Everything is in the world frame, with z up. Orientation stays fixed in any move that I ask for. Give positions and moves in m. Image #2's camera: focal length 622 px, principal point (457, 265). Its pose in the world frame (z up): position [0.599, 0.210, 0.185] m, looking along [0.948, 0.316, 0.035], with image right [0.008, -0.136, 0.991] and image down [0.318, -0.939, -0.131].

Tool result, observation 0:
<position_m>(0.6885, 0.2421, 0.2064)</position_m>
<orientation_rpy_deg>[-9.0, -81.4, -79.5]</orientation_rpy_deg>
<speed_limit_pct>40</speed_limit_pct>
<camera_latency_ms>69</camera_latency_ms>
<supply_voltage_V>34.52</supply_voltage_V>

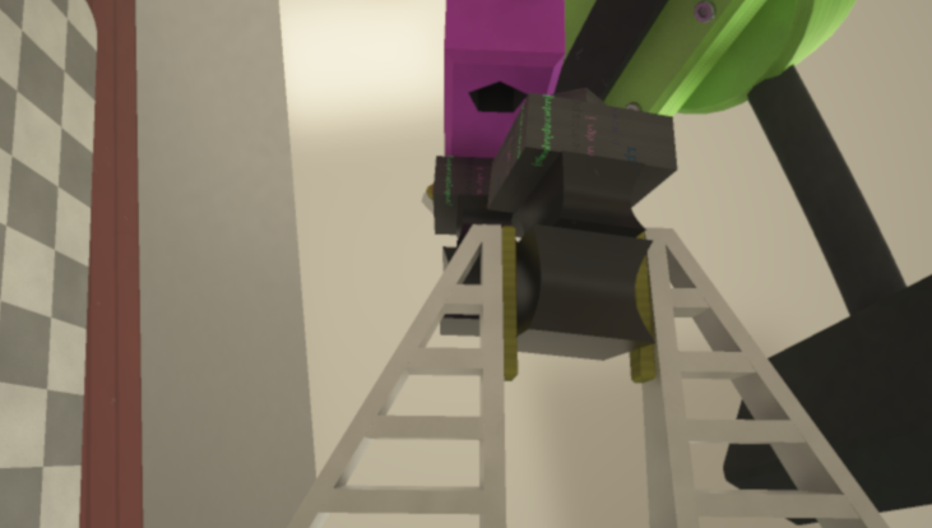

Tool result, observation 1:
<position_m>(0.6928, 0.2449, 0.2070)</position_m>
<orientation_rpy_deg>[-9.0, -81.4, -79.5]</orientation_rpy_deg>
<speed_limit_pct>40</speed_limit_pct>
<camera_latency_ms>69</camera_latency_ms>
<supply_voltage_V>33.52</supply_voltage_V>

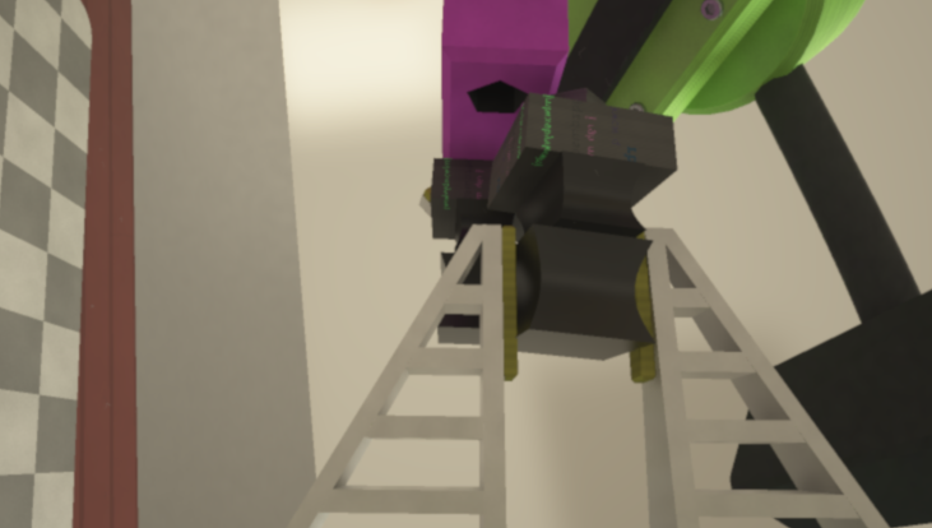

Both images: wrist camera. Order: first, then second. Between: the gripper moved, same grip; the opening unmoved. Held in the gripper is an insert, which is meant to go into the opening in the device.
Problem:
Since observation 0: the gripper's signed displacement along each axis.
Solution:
(0.0043, 0.0028, 0.0006)
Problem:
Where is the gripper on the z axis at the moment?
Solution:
0.2070 m
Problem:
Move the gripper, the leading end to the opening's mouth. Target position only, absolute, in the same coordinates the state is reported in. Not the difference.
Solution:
(0.6922, 0.2475, 0.1937)
